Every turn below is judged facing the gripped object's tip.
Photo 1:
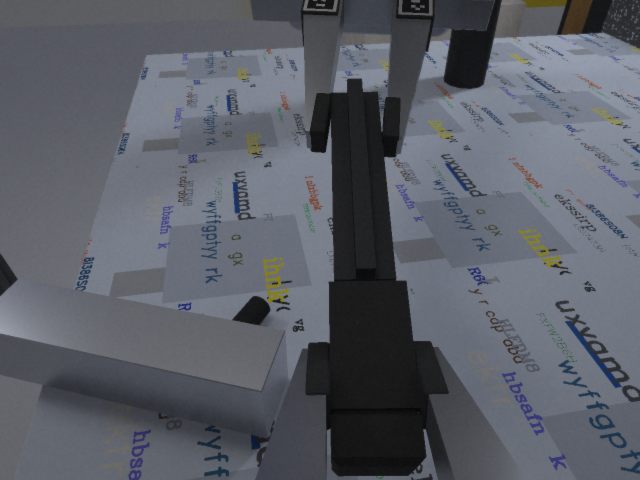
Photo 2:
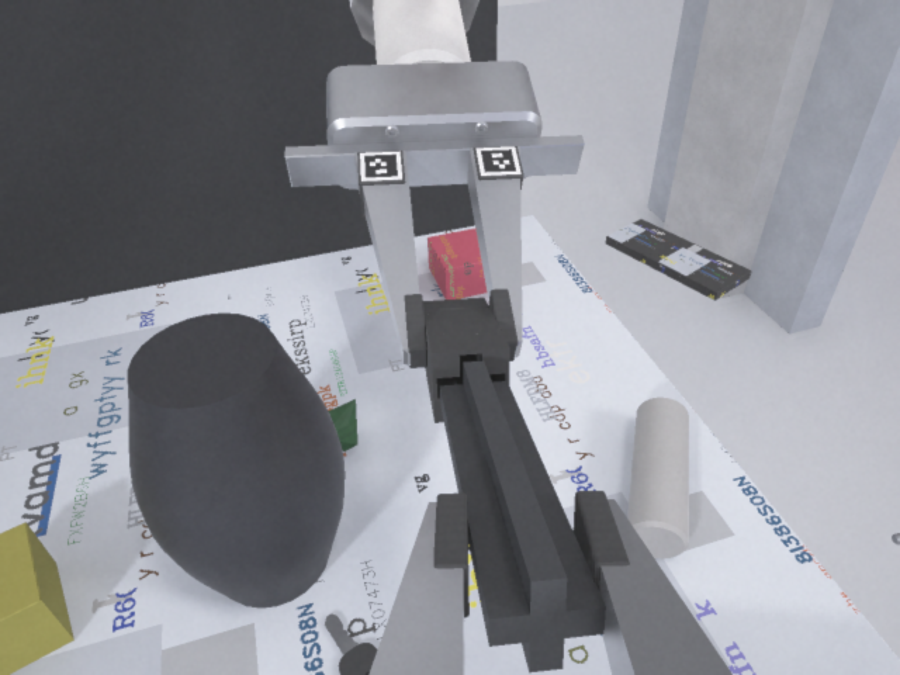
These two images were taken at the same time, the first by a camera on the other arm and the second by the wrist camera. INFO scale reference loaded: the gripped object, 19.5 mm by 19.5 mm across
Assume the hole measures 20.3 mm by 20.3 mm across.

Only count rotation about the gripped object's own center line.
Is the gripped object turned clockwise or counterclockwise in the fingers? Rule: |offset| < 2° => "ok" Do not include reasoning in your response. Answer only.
ok
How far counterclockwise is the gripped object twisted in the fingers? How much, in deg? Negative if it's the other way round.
0
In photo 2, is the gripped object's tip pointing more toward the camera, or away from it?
away
